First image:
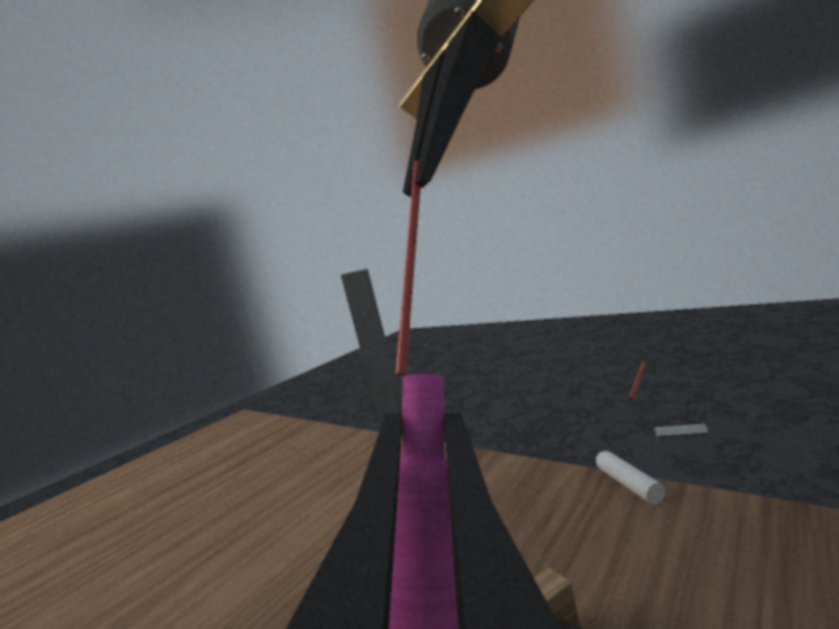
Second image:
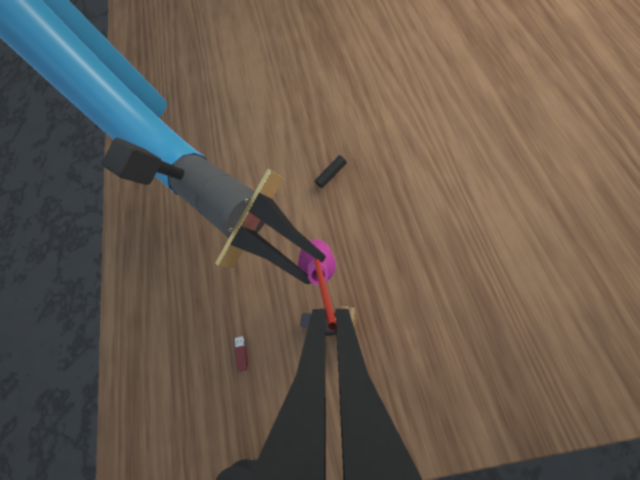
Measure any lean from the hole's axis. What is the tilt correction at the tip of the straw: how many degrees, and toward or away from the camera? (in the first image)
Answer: 4.7° away from the camera

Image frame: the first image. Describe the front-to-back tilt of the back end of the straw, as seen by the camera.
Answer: Leaning away from the camera

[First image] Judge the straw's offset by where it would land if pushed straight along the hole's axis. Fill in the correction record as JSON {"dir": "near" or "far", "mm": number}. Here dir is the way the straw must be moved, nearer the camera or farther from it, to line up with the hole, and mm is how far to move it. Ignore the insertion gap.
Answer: {"dir": "far", "mm": 6}

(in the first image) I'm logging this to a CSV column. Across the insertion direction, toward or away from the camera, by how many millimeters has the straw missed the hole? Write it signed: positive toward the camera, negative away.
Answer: 6

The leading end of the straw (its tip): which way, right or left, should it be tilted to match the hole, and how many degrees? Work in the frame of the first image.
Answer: Right, 3.7°

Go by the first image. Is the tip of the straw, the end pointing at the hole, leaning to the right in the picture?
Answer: No

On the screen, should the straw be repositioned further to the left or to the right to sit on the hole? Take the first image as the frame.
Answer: It should be repositioned further to the right.

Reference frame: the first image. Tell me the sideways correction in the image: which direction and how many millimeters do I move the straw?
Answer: Right, 9 mm
